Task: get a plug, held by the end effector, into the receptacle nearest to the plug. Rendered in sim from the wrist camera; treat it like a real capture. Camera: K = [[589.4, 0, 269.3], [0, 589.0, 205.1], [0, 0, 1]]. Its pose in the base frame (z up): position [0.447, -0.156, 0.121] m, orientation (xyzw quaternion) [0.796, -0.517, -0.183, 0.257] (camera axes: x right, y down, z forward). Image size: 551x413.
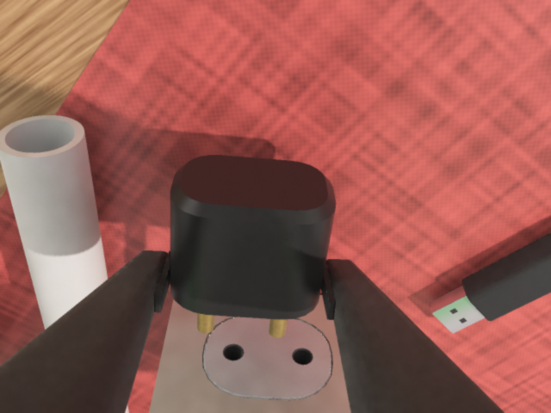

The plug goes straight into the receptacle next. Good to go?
Not yet. Tilt the plug's back end 4 deg to the near side, pivoting on its tip. Move the plug 7.6 mm right. Then slide it straight in.

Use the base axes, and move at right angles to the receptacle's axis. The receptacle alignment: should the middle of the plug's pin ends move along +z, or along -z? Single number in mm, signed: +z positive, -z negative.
0.4

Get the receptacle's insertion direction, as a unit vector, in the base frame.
[-0.94, -0.34, 0.00]

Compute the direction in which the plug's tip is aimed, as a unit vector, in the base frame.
[-0.95, -0.31, 0.07]

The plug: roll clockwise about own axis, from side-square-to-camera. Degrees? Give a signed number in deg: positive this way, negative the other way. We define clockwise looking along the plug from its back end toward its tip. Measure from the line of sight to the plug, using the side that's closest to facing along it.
-2

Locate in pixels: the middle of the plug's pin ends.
(241, 331)

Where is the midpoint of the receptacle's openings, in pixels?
(267, 354)

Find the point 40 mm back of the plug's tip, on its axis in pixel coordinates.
(252, 205)

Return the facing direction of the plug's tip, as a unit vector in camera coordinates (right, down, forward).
[-0.09, 0.84, 0.54]

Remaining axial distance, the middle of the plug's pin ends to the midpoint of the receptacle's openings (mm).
8.4 mm

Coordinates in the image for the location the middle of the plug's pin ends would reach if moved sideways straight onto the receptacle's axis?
(269, 333)

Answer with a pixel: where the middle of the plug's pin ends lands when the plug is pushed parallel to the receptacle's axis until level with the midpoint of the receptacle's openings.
(240, 351)
